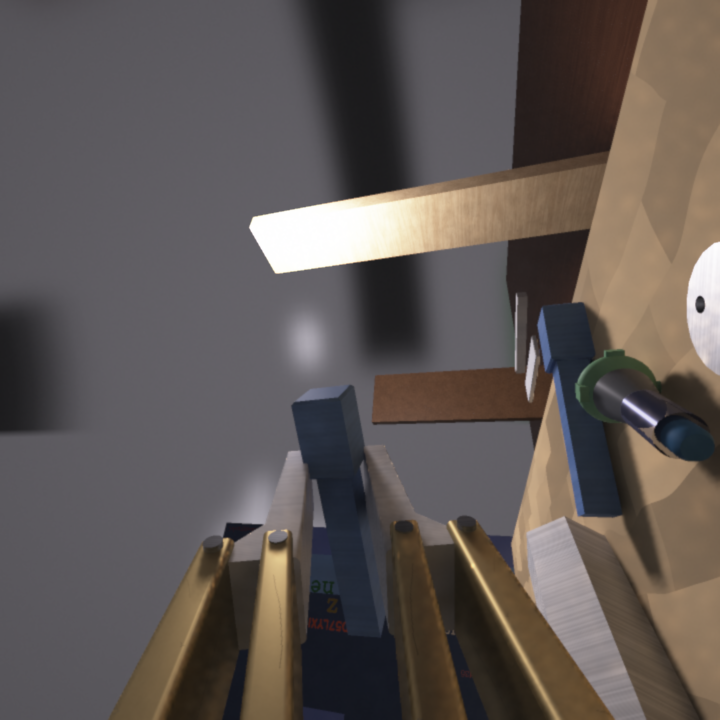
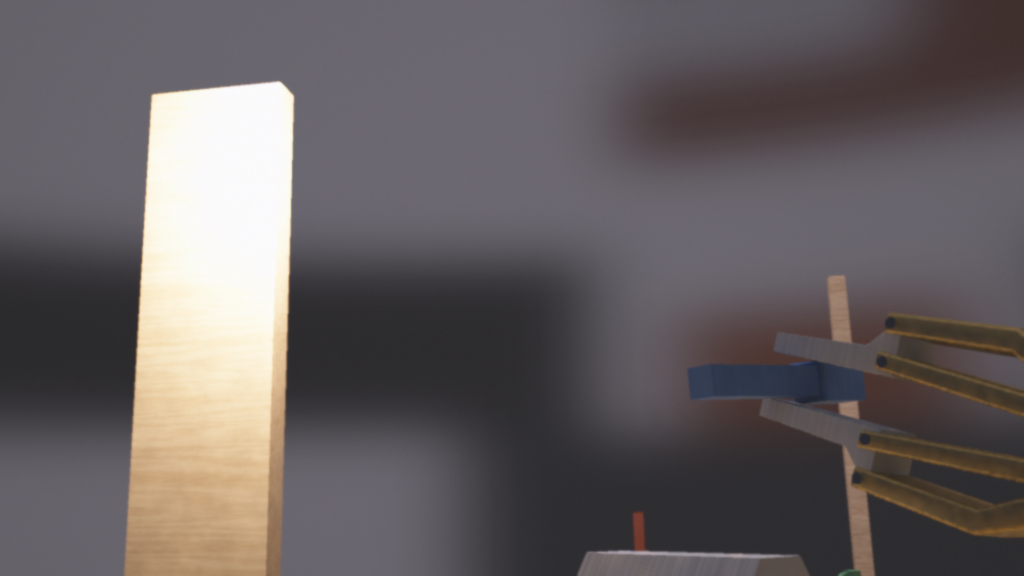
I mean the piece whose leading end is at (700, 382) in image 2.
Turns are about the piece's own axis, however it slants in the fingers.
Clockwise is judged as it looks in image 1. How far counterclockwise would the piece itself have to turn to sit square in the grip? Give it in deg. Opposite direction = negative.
18
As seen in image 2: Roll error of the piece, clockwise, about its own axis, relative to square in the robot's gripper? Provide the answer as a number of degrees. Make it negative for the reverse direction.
-18
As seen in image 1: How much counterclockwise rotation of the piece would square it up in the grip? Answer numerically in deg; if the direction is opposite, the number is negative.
18
